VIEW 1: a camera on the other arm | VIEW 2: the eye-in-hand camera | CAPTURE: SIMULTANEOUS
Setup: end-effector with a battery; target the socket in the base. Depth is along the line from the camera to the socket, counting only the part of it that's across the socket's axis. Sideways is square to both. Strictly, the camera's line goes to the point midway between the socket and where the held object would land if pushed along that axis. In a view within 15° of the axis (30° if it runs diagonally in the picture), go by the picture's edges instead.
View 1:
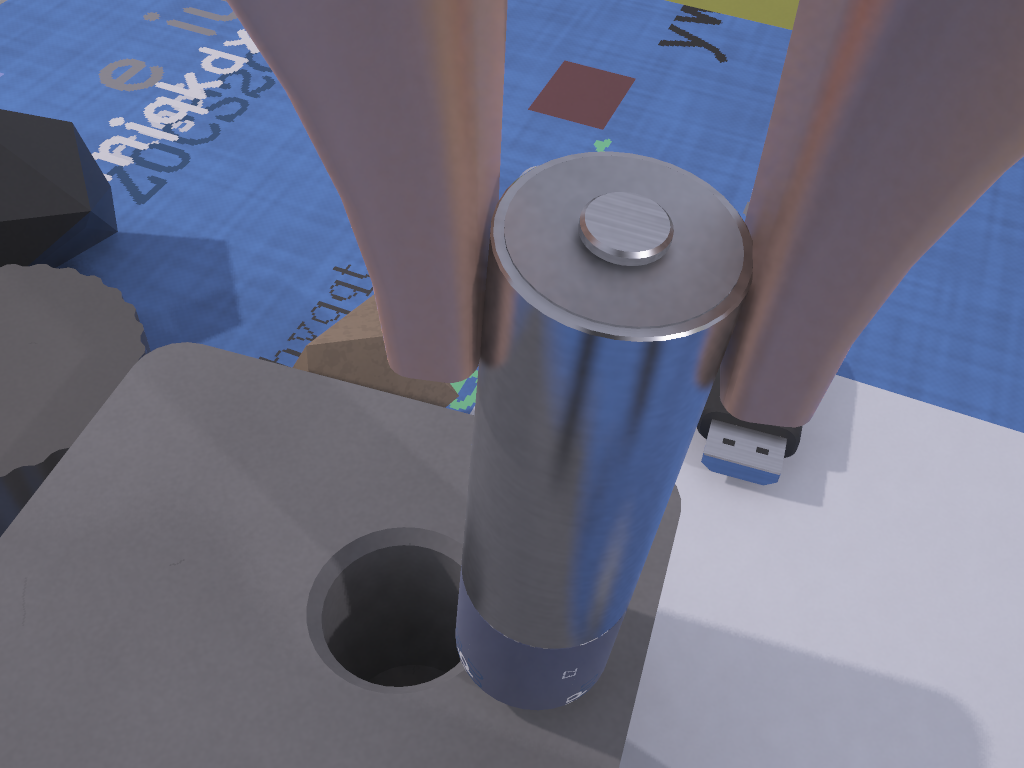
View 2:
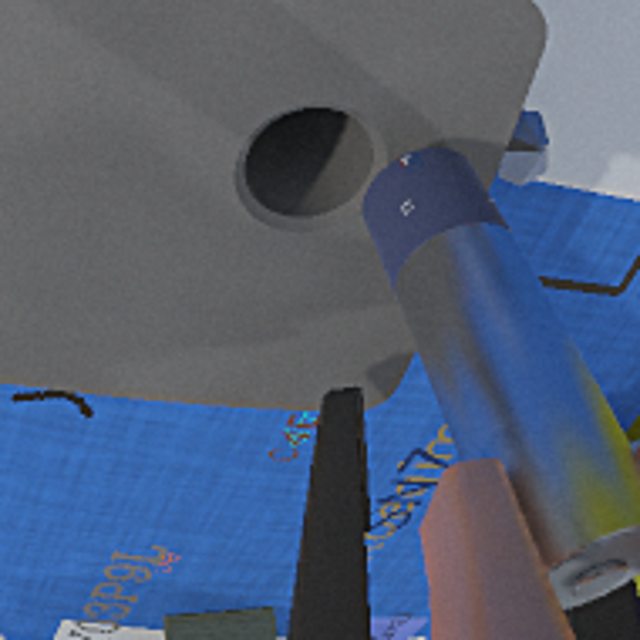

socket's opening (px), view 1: (401, 605)
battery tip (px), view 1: (533, 635)
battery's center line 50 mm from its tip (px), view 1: (593, 371)
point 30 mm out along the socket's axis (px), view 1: (389, 453)
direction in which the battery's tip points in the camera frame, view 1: [-0.08, 0.61, 0.79]
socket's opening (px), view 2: (311, 170)
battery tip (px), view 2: (419, 194)
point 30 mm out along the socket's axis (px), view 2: (357, 306)
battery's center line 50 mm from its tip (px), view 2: (548, 465)
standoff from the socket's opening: 3.0 mm
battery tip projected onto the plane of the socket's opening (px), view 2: (413, 183)
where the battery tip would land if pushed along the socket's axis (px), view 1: (531, 647)
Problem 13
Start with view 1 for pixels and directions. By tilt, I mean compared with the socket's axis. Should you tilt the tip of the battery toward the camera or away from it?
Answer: toward
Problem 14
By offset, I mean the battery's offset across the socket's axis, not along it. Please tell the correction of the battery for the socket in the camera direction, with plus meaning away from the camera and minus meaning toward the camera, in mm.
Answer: +5.6 mm
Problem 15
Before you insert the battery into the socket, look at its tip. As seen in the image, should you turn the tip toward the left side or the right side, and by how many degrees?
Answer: The right side, 2 degrees
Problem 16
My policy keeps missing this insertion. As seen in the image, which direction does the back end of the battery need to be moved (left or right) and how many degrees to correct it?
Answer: Left, 2 degrees
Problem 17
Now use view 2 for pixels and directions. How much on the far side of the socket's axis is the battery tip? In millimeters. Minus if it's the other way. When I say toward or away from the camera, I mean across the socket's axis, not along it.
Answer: 10.1
